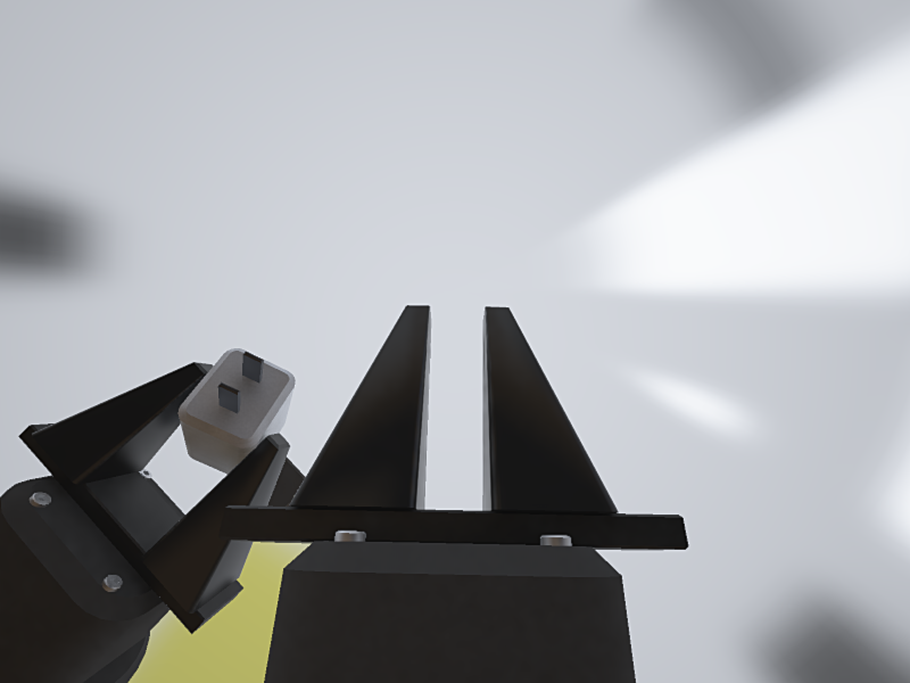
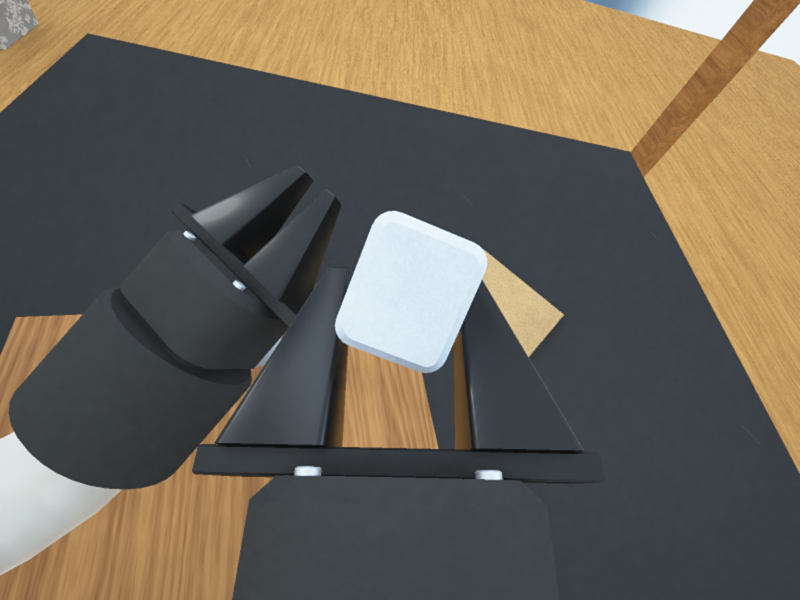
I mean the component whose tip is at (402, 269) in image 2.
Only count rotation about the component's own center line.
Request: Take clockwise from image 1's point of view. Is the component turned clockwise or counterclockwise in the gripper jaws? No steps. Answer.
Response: counterclockwise
